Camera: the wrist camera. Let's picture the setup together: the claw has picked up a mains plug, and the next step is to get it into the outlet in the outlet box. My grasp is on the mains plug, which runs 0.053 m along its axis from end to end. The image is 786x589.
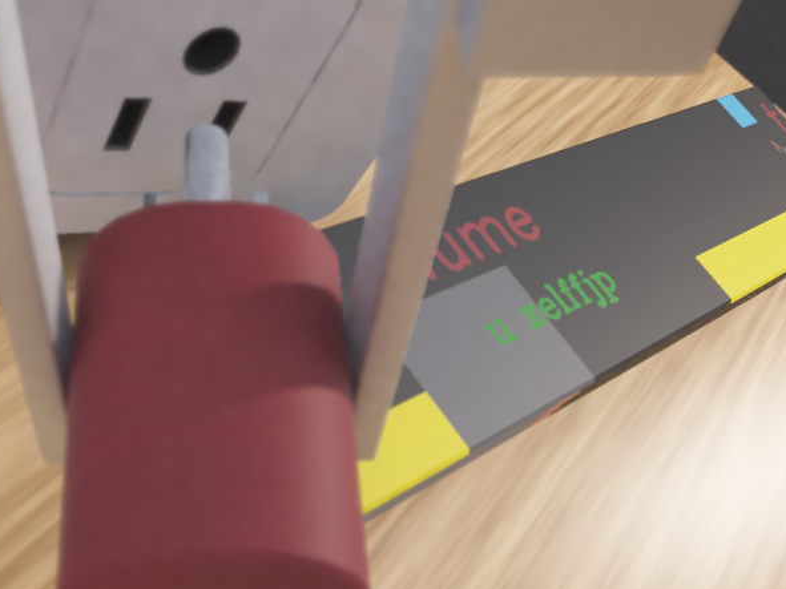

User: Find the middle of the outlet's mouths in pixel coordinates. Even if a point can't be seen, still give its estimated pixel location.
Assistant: (191, 92)
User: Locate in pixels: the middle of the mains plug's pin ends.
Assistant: (205, 177)
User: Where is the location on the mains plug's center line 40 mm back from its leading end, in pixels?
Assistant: (210, 488)
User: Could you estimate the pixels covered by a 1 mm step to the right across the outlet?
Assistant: 8.9
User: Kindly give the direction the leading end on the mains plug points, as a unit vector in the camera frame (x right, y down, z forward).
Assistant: [-0.01, -0.86, 0.51]
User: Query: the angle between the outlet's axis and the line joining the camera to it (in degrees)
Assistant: 51 degrees
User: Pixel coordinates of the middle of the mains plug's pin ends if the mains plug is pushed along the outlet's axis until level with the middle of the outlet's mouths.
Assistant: (180, 121)
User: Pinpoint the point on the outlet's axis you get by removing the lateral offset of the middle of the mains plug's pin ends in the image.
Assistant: (218, 150)
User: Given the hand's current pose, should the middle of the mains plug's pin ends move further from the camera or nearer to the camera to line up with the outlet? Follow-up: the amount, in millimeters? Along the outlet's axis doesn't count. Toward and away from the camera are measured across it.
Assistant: nearer, 3.6 mm
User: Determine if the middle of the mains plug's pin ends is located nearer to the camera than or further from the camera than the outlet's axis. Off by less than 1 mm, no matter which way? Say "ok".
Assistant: further
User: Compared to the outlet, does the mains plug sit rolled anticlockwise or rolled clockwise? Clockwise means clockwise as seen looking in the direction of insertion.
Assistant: anticlockwise
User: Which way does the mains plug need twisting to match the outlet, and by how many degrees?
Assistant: Clockwise, 22°
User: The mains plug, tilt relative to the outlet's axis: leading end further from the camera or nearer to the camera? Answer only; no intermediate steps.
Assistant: further
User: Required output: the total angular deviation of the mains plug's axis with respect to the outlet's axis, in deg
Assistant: 21 degrees
